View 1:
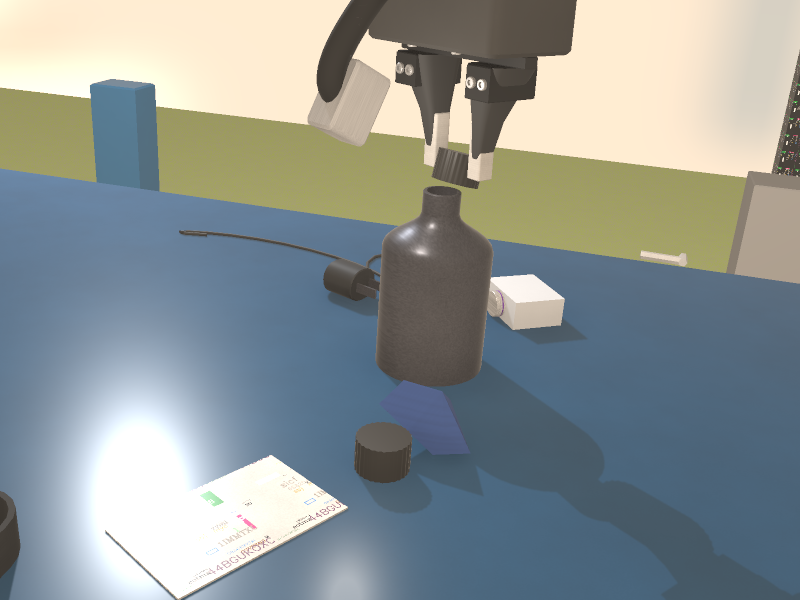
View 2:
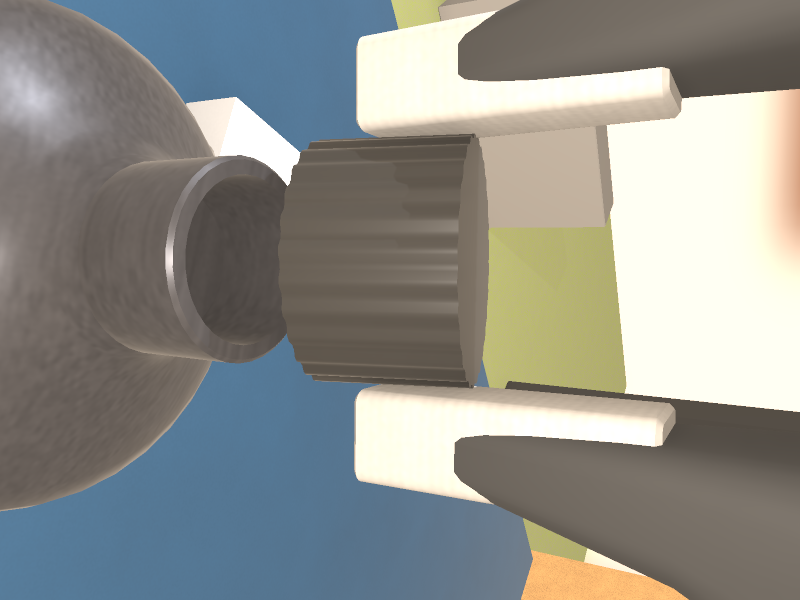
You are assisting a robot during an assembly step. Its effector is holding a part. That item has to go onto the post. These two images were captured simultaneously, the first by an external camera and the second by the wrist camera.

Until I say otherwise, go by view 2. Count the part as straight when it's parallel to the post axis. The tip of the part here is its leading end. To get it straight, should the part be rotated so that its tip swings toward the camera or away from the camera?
Away from the camera
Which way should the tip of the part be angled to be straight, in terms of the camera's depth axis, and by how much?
Away from the camera, 15°
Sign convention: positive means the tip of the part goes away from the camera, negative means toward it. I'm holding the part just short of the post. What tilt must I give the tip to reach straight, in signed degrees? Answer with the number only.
15
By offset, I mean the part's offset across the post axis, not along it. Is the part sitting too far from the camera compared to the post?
Yes
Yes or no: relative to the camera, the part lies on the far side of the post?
Yes
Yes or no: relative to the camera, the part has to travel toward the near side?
Yes
